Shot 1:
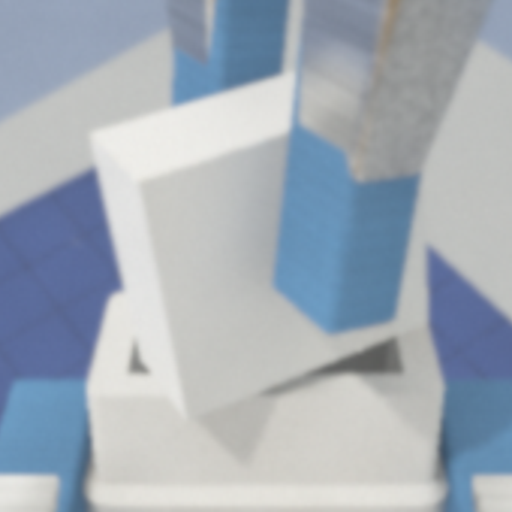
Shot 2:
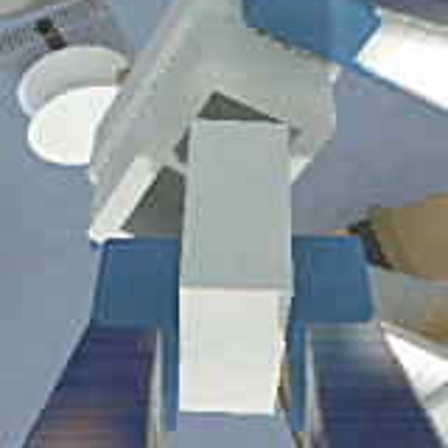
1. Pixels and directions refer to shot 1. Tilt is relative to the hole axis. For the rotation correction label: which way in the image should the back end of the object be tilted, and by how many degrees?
Right, 7°

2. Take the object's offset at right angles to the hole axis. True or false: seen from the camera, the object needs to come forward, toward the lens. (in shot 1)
False

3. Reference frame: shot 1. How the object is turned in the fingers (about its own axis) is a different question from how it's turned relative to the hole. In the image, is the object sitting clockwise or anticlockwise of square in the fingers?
clockwise

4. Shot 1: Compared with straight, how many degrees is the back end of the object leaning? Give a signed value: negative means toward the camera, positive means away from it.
-3°

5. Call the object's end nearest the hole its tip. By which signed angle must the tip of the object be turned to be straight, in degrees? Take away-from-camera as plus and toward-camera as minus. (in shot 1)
-3°

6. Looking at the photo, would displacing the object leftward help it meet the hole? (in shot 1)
Yes

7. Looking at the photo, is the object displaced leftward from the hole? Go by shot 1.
No

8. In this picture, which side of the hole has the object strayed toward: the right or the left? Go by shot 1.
It has strayed toward the right.

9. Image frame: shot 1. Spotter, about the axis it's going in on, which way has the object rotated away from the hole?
Counterclockwise
